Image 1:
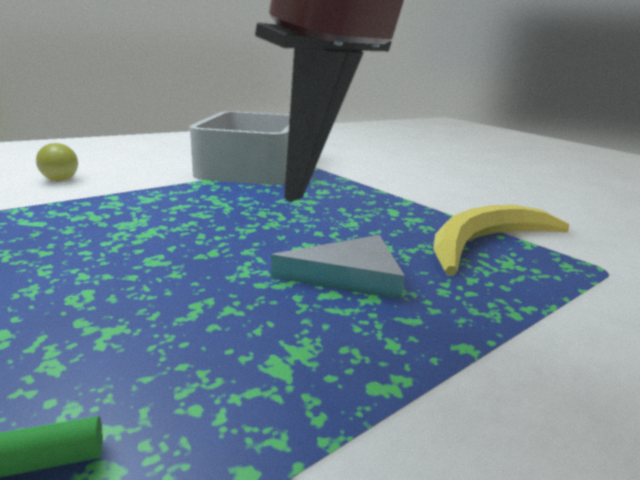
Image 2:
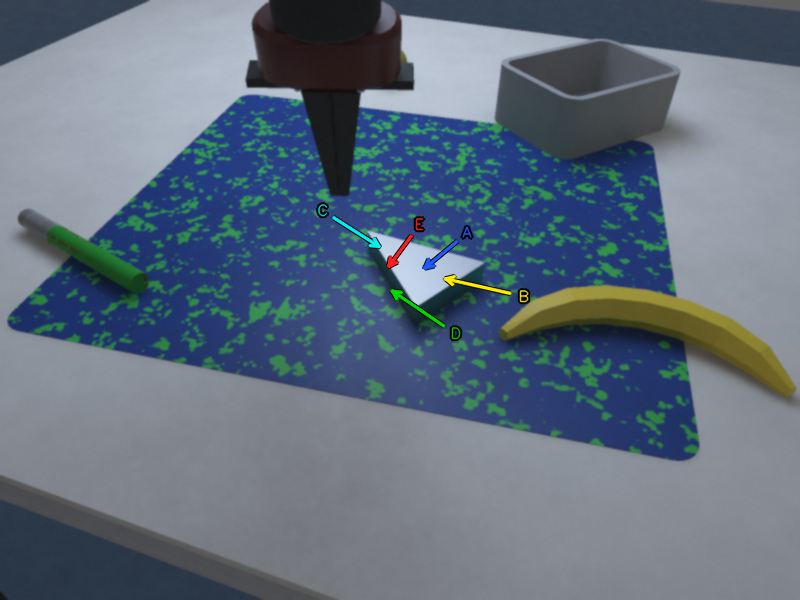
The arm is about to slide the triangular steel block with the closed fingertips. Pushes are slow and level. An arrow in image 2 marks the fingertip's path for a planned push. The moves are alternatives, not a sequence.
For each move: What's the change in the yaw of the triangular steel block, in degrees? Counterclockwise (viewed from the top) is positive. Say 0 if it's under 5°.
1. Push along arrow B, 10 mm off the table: 0
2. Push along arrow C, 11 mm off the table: 0
